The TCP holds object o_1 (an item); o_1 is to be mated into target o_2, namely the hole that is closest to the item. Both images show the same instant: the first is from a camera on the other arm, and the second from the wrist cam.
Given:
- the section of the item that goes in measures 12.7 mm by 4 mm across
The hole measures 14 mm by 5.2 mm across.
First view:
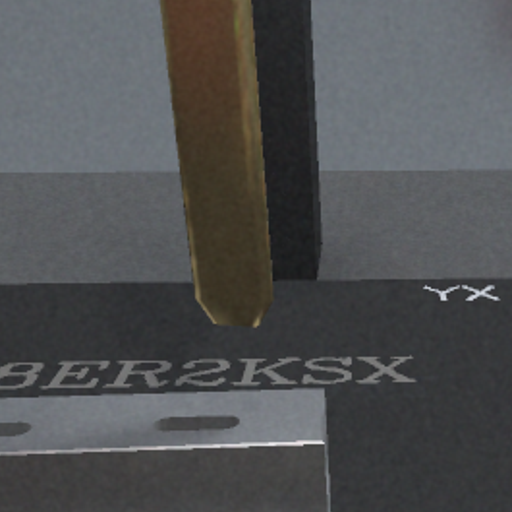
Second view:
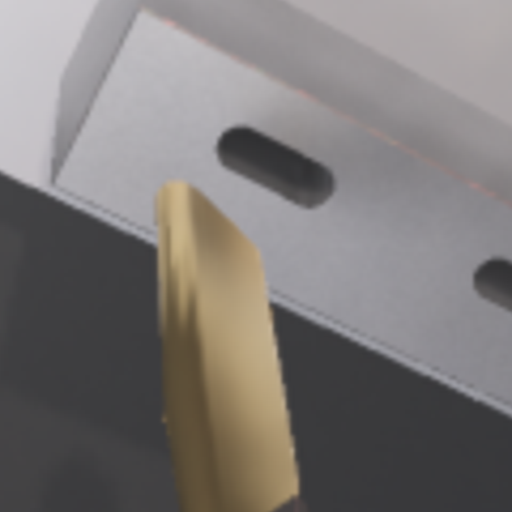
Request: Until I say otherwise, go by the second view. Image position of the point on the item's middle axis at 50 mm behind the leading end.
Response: [235, 482]

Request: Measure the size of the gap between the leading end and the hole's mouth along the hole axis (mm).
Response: 16 mm

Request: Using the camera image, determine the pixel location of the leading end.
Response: [207, 214]

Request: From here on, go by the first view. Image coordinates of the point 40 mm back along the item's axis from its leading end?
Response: [208, 39]

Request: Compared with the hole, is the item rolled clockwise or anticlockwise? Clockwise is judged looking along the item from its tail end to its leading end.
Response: clockwise

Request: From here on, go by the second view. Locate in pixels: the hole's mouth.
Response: [276, 167]

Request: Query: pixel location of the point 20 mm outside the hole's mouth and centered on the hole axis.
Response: [291, 242]

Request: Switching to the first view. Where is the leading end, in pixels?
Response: [236, 323]

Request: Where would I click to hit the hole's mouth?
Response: [196, 423]

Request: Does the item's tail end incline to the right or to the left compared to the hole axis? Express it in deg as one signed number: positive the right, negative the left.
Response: 0

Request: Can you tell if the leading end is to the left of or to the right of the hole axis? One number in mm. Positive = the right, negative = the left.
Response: 8

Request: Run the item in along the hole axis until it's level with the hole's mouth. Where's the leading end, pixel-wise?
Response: [245, 414]

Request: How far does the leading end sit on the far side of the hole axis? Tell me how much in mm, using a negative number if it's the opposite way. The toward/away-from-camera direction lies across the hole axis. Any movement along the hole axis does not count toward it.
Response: 2

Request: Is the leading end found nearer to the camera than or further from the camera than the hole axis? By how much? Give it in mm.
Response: further, 2 mm

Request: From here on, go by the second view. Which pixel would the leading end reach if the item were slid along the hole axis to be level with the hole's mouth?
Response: [201, 157]
